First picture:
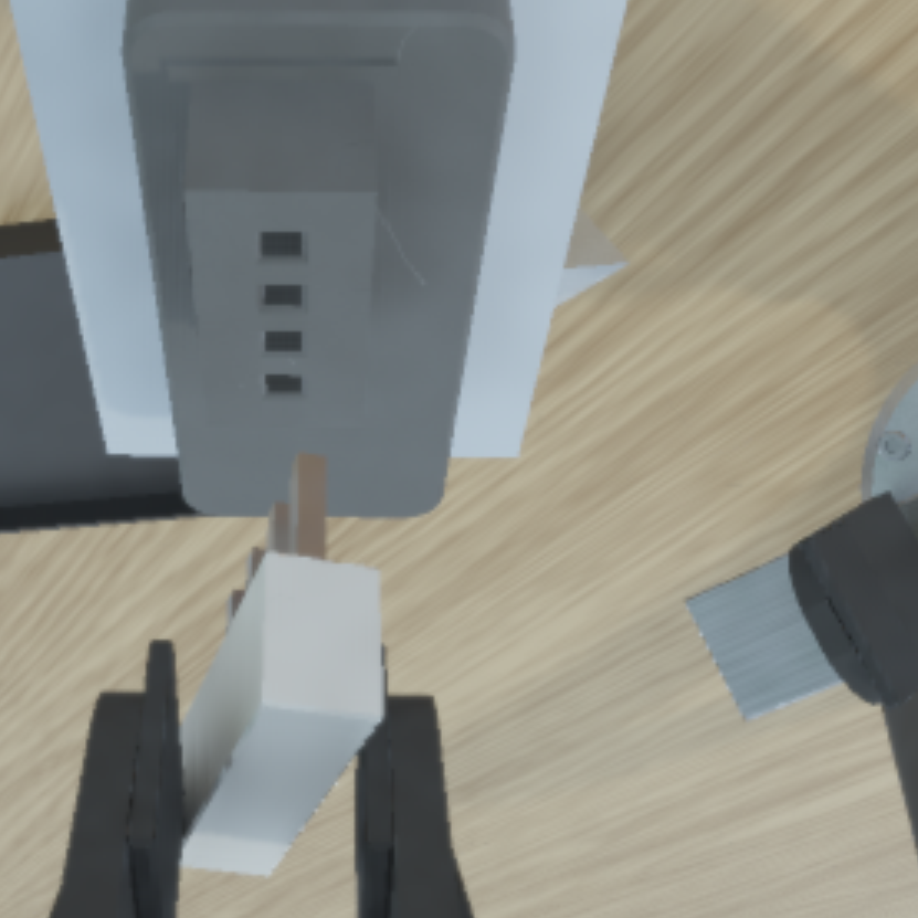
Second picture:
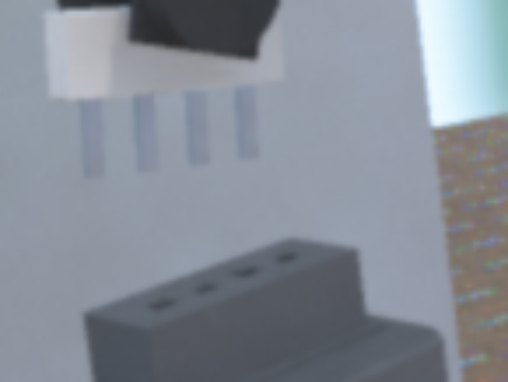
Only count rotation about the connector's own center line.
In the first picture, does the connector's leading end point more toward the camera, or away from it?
away
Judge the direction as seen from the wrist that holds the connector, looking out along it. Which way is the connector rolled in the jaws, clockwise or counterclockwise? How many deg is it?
15° clockwise
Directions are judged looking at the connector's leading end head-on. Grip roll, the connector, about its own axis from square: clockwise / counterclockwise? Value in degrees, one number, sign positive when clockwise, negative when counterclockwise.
-15
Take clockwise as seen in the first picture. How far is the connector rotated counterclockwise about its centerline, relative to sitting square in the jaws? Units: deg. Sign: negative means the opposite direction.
-15
